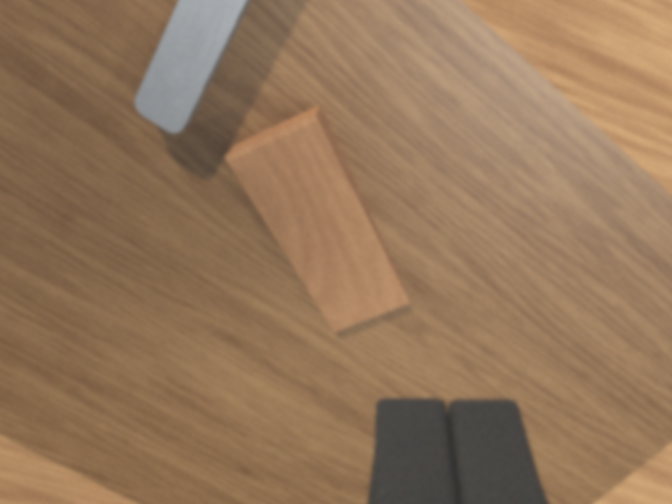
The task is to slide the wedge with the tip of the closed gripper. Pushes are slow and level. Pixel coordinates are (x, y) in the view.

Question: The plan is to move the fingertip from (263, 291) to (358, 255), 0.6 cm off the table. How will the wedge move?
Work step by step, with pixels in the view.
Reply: In the view, it goes mostly right.
The center of mass is at (314, 208).
The push's line passes below the center of mass.
Pushing right, below the center of mass, turns it counterclockwise.
Answer: It slides, and turns counterclockwise by about 40° (seen from above).
